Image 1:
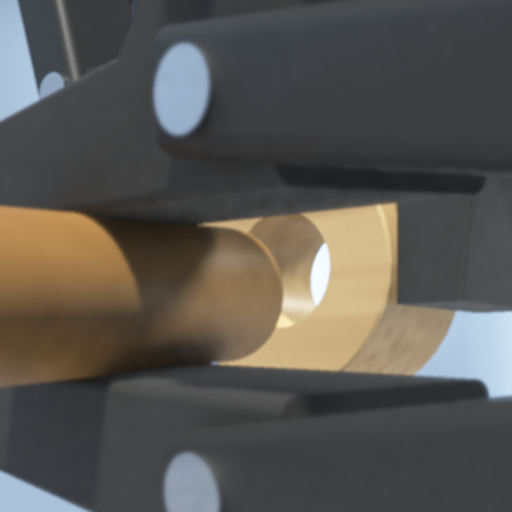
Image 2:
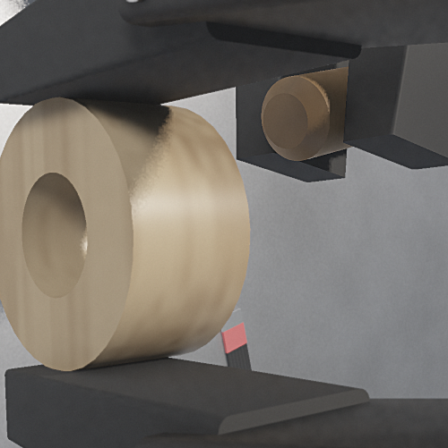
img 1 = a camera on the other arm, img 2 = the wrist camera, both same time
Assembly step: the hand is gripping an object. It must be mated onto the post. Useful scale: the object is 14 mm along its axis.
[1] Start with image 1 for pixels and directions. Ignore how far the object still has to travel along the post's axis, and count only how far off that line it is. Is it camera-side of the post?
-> No.
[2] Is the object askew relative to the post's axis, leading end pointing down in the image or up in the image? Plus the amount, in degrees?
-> up, 3.7 degrees
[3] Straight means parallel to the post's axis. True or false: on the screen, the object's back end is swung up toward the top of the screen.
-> False
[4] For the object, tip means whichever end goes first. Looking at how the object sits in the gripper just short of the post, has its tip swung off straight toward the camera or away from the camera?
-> Its tip has swung 11.5° away from the camera.
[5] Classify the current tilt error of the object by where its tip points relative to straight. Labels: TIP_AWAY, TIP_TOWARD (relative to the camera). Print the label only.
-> TIP_AWAY
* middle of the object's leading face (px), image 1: (280, 269)
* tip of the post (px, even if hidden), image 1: (233, 294)
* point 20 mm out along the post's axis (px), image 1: (334, 293)
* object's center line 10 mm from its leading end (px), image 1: (336, 276)
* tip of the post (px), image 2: (285, 121)
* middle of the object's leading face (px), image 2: (165, 231)
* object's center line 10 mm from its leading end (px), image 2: (84, 234)
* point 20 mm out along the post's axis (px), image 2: (171, 146)
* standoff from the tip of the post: 25.9 mm
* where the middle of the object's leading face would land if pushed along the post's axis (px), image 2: (314, 185)
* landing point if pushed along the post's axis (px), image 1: (144, 264)
